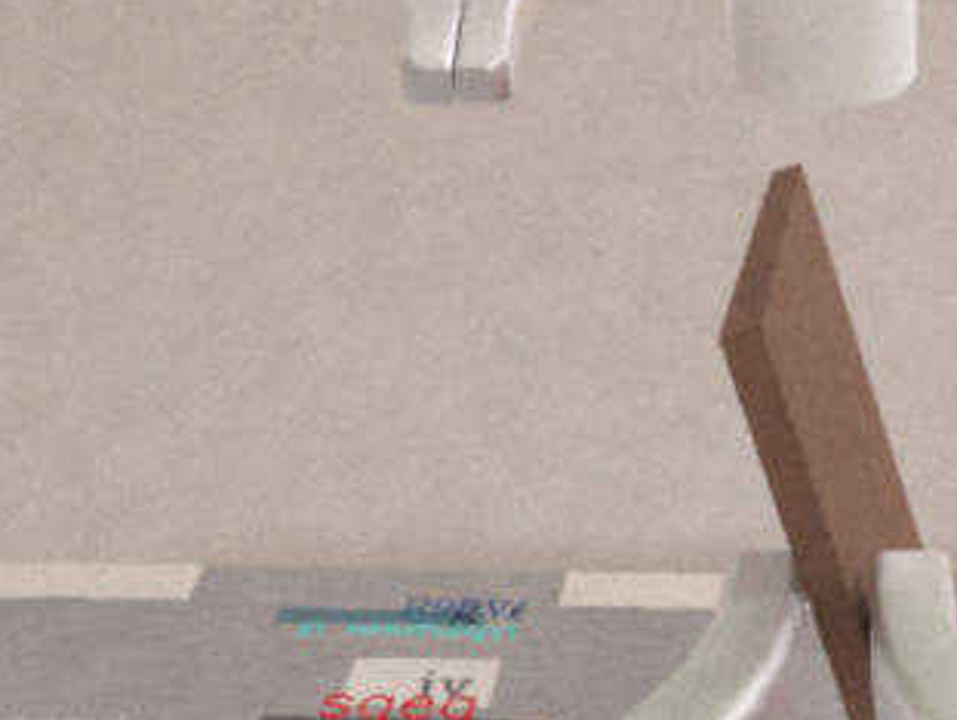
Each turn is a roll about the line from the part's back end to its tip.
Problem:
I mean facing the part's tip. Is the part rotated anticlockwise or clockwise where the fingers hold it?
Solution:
clockwise
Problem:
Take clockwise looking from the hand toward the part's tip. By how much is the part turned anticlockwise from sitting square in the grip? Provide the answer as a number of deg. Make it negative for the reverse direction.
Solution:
17
